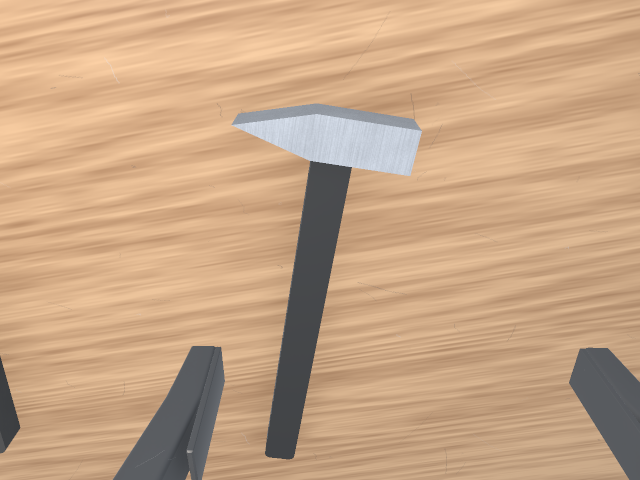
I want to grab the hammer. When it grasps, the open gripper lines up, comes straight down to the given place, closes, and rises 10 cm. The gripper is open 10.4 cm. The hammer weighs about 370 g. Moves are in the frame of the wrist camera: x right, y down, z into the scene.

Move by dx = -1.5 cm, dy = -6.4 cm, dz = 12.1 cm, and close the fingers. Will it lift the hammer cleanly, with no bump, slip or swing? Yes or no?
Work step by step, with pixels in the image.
Open fingertips: [240, 190] and [431, 191]
Their height above the table: 1.2 cm
Way in: clear.
The fingers overlap it by 0.6 cm from their tips.
Width at the pads: 2.2 cm
Once gripped, the pads press on it head-on.
Weight: about 370 g
Center of mass: [335, 167], 1.4 cm horizontally from the middle of where it's gripped
The pads can hold that.
Answer: Yes

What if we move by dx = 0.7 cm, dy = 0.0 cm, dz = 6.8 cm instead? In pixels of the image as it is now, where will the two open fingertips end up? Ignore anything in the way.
[270, 324] and [509, 325]

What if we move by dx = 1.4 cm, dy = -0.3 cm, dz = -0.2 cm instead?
[270, 355] and [625, 357]

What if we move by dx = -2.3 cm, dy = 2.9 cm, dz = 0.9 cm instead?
[154, 448] and [485, 450]

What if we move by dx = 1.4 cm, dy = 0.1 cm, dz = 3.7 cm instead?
[279, 340] and [558, 341]
